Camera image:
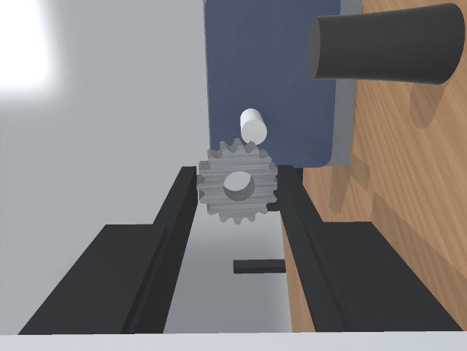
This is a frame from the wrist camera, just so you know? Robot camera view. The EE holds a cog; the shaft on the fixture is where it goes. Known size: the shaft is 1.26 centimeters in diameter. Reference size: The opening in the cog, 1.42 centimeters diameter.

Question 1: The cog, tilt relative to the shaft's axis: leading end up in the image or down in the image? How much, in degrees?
1 degree up
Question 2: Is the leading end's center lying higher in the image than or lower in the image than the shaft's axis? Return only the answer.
Lower
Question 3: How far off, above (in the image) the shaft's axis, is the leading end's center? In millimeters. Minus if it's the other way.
-19.2
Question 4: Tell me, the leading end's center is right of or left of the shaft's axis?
Left
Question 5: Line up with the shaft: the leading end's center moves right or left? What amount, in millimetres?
8.8 mm right
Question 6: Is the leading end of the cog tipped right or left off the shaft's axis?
Left
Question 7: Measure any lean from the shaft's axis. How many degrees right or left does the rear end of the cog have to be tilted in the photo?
7° left.
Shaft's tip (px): (254, 132)
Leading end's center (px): (235, 176)
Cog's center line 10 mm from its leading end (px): (238, 184)
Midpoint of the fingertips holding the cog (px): (237, 183)
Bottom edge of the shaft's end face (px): (253, 145)
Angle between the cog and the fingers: 7 degrees
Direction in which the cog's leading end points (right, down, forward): [-0.11, -0.33, 0.94]
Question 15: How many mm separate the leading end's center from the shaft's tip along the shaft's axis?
Hard to tell from nearly end-on: probably 0 to 17 mm. A side view would help.
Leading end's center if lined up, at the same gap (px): (255, 136)
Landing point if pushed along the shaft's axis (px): (235, 170)
